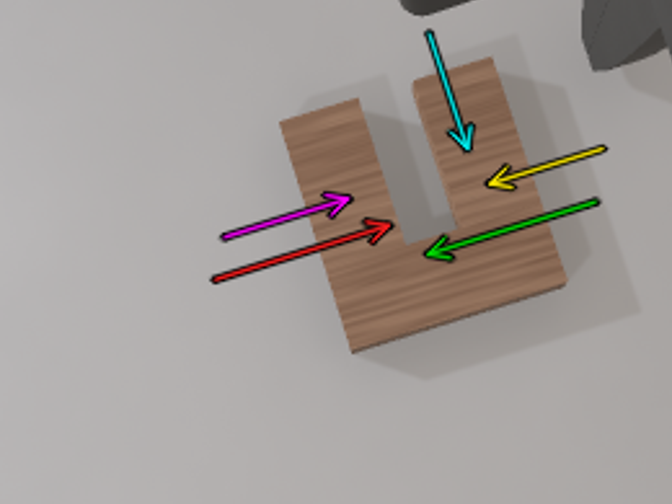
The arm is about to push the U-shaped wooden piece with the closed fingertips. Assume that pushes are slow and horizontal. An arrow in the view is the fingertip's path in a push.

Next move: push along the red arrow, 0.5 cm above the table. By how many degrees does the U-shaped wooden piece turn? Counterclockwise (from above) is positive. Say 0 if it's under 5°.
0
